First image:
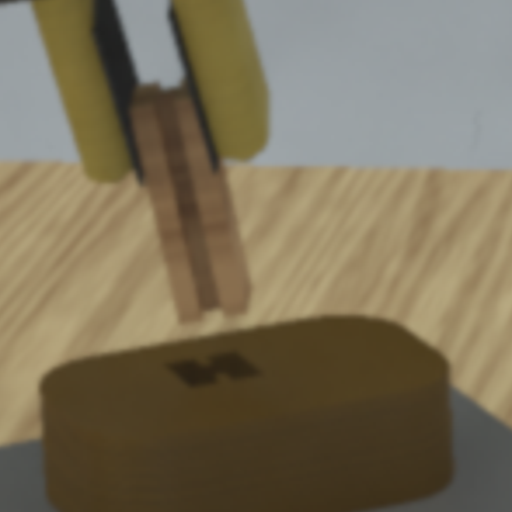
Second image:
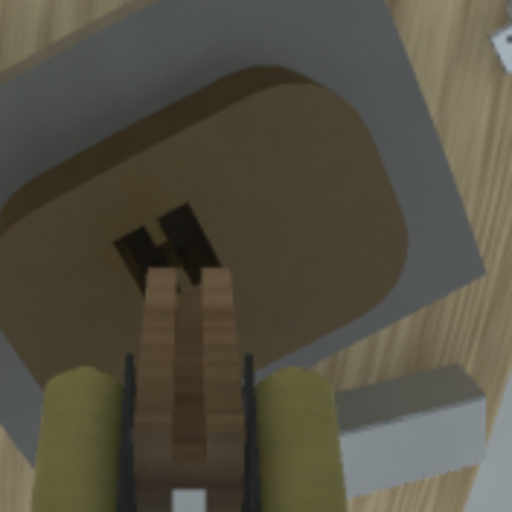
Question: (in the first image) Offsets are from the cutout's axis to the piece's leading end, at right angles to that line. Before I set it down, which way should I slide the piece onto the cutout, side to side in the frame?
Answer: Left

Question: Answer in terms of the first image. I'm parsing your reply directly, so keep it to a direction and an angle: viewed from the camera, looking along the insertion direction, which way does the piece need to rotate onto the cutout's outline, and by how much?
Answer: counterclockwise 26°

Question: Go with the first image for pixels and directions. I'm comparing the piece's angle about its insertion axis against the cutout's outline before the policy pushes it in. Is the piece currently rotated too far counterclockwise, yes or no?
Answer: No.

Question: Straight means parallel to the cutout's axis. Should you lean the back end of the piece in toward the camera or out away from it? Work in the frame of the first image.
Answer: away

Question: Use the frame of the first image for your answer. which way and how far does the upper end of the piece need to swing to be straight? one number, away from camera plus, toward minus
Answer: +3°

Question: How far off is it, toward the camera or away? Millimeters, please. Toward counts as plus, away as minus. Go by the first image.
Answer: +2.4 mm

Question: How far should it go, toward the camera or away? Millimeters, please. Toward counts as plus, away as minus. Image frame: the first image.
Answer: -2.4 mm

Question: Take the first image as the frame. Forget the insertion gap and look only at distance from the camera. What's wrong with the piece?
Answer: Too close to the camera.

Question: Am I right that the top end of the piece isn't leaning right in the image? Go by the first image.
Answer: Yes

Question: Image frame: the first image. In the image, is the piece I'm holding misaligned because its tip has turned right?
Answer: Yes

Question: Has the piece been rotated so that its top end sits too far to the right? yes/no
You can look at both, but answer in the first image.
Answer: no
